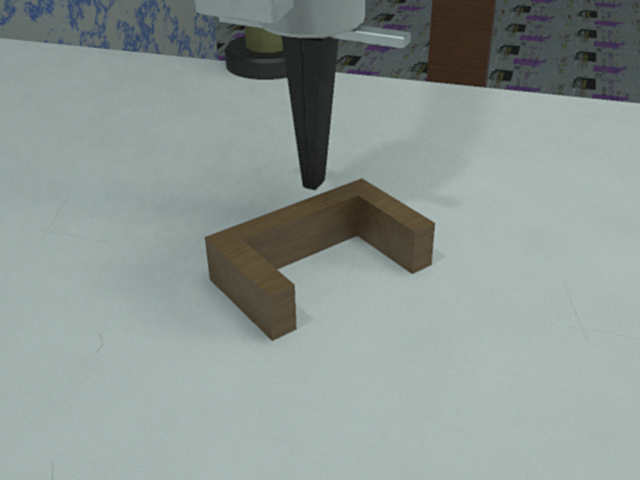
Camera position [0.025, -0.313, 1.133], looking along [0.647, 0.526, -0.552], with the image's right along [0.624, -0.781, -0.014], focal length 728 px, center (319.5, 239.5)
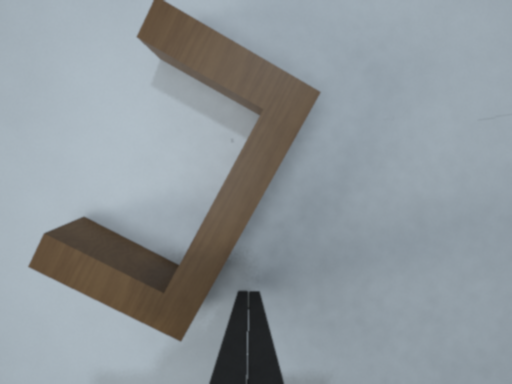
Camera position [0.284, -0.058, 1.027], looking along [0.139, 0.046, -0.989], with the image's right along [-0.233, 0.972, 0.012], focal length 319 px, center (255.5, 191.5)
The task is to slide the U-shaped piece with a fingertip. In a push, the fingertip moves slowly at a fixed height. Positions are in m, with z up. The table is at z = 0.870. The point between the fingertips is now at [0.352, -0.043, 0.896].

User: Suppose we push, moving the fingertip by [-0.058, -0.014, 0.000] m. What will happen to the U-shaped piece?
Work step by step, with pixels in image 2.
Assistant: The push goes from [248, 305] to [248, 168].
In image 2, it goes mostly up.
The center of mass is at [198, 189]. Projected to the push's height, it's at [194, 192].
The push's line passes right of the center of mass.
Pushing up, right of the center of mass, turns it counterclockwise.
Answer: It slides, and turns counterclockwise by about 10° (seen from above).

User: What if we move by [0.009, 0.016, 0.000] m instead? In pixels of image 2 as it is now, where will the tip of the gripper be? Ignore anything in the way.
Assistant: [278, 331]

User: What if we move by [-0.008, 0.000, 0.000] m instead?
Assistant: [252, 288]
